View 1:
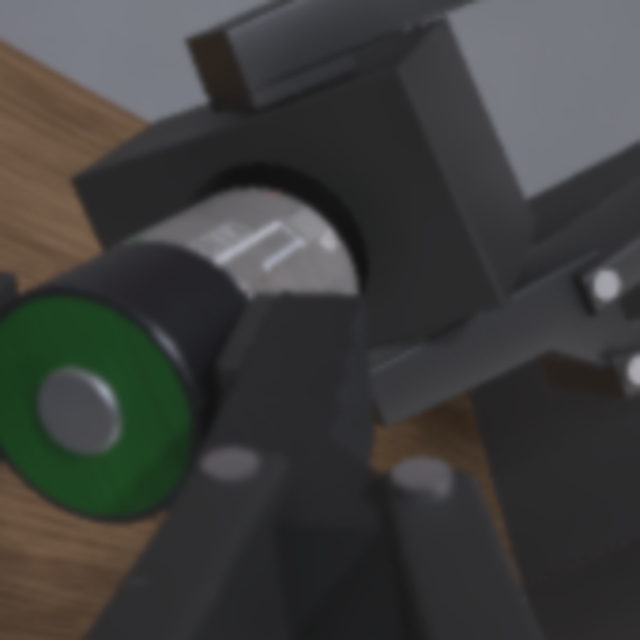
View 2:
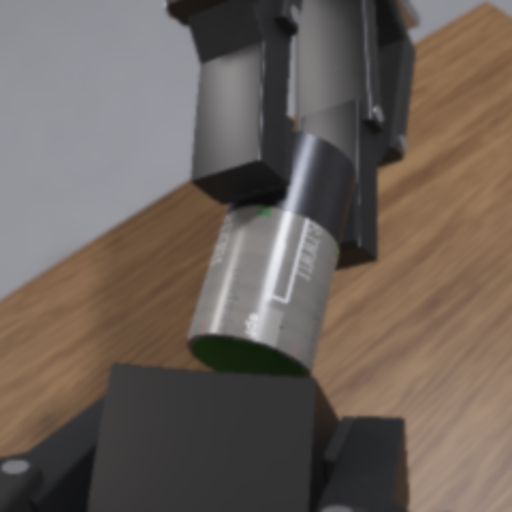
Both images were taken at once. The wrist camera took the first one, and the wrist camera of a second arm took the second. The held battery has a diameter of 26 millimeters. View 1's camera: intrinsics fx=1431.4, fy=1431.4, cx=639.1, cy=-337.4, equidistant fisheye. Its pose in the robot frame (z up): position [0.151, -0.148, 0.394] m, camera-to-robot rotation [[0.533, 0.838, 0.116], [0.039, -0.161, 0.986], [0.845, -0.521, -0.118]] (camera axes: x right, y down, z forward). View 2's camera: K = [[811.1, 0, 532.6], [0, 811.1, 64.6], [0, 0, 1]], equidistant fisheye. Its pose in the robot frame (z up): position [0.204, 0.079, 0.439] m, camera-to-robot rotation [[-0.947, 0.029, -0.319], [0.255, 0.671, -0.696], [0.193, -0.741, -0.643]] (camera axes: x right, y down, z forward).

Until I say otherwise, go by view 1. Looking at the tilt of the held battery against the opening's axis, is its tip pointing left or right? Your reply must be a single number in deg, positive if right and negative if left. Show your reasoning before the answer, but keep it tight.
Tip at (262, 284)
50 mm back along its center line: (82, 409)
If it were straight, that would be at (120, 453)
The difference has a component of 35.6 px left
At about 9.38 px/mm, that's 35.6 / 9.38 = 3.8 mm
Its rear end leans asin(3.8 / 50) = 4° that way, so its tip points right
Final answer: 4
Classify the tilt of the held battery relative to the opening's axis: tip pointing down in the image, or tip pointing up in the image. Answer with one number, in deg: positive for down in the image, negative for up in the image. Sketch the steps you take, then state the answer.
Tip at (262, 284)
50 mm back along its center line: (82, 409)
If it were straight, that would be at (120, 453)
The difference has a component of 38.0 px up in the image
At about 8.83 px/mm, that's 38.0 / 8.83 = 4.3 mm
Its rear end leans asin(4.3 / 50) = 5° that way, so its tip points down in the image
Final answer: 5
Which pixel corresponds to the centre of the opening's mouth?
(271, 256)
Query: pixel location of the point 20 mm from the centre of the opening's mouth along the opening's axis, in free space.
(226, 308)
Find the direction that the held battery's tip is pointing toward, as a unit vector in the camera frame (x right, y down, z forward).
[0.11, 0.15, 0.98]
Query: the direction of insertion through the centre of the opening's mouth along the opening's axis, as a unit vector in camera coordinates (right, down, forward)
[0.04, 0.06, 1.00]
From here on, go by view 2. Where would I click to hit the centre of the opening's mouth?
(248, 419)
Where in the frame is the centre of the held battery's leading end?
(248, 364)
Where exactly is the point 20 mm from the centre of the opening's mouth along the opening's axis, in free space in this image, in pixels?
(258, 327)
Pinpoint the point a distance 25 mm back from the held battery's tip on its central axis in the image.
(275, 258)
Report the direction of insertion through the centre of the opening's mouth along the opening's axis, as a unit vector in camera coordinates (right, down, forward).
[0.05, 0.75, -0.66]
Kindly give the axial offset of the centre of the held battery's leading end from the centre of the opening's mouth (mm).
11.1
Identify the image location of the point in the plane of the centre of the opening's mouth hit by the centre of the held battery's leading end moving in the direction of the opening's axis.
(242, 416)
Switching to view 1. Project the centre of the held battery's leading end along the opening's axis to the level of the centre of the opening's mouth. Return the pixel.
(285, 256)
